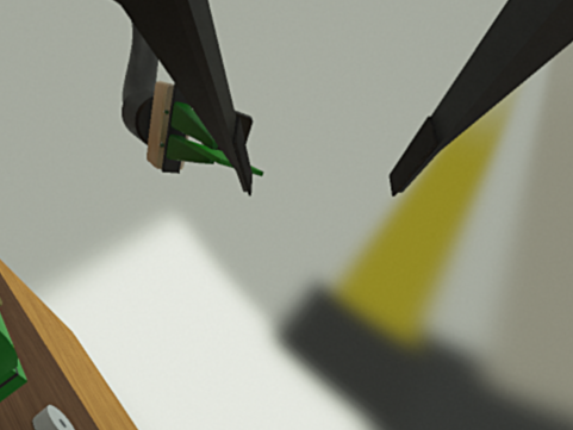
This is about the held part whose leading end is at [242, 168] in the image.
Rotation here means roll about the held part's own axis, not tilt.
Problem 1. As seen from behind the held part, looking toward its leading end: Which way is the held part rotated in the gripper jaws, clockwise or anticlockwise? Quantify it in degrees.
anticlockwise, 9°

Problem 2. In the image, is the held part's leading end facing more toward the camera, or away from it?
toward

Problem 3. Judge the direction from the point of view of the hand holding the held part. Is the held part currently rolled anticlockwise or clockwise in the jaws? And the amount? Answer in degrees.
anticlockwise, 9°

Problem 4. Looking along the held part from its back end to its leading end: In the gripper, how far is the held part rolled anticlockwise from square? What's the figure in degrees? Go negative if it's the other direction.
9
